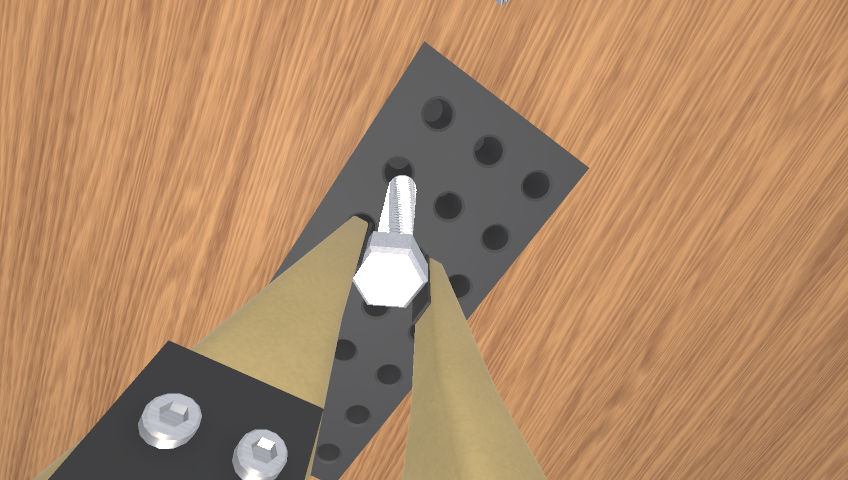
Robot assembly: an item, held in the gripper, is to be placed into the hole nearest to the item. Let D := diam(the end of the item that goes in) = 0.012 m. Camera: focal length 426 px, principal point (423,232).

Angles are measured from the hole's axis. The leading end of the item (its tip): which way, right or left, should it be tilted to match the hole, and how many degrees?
Left, 4°
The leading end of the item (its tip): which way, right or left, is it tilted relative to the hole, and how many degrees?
Right, 4°
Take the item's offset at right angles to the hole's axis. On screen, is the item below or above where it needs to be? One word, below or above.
below
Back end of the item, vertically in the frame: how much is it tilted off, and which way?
7°, down
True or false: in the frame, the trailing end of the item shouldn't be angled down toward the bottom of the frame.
True
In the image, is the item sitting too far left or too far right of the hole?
Right
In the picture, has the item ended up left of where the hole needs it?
No
